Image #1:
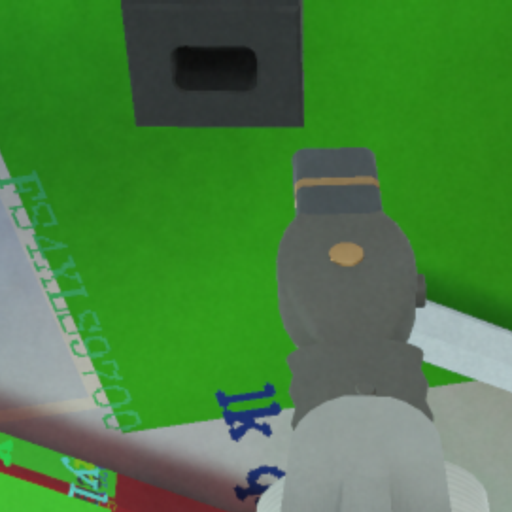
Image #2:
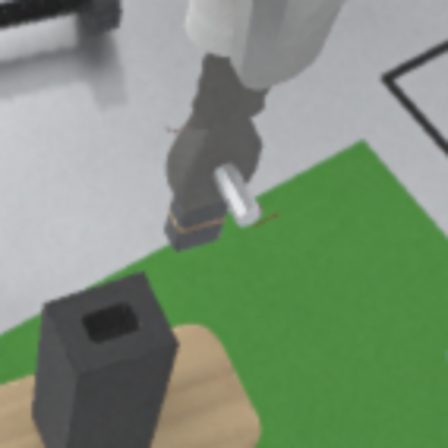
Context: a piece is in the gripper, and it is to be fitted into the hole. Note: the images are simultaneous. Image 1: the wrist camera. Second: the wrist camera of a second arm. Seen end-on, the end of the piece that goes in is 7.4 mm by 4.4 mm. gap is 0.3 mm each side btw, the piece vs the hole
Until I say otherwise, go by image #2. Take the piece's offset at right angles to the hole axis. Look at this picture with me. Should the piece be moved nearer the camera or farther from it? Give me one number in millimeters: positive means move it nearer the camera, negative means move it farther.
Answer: +7.1 mm

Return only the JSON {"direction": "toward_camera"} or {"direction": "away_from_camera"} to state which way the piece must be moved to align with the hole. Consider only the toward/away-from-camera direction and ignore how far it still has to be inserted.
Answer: {"direction": "toward_camera"}

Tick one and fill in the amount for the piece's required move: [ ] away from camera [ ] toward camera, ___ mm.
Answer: Toward camera, 7.1 mm

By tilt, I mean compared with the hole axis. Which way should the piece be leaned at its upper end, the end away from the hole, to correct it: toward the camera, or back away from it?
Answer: Toward the camera

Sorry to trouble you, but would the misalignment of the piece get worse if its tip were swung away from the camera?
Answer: No

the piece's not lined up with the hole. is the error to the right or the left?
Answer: to the right
